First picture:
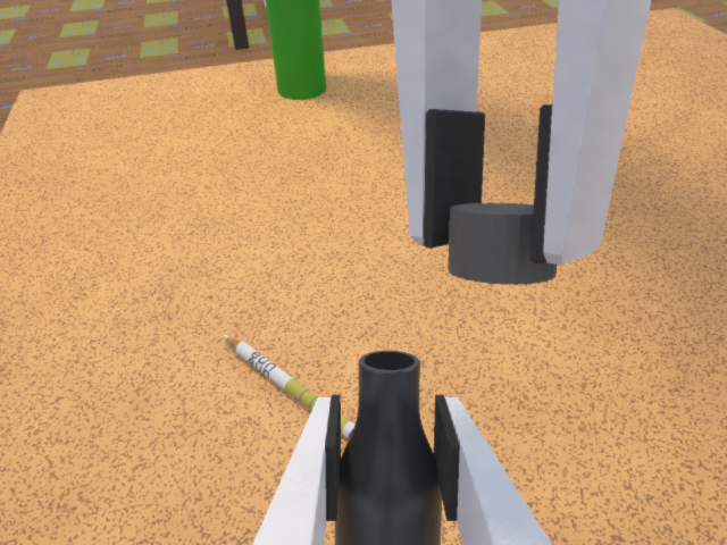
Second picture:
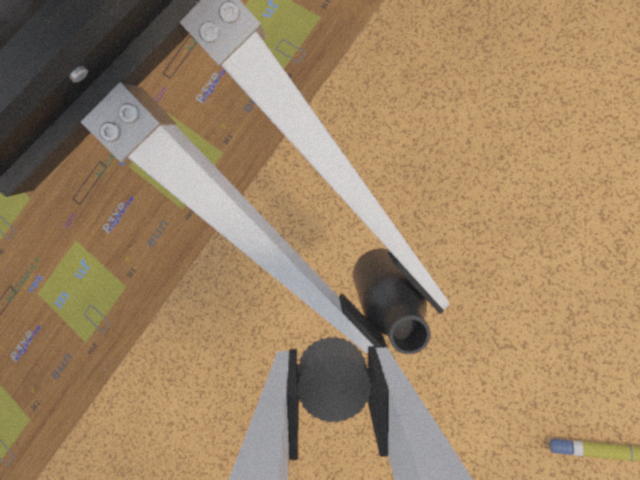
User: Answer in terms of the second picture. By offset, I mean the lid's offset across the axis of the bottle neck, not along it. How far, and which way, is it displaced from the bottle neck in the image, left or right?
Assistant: 25 mm left
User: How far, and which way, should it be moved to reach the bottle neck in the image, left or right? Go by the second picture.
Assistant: 25 mm right
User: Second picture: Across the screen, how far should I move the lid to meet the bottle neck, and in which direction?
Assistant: 25 mm to the right
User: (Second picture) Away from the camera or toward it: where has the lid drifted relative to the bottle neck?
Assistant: Toward it
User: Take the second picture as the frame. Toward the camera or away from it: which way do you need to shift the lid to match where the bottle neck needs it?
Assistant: Away
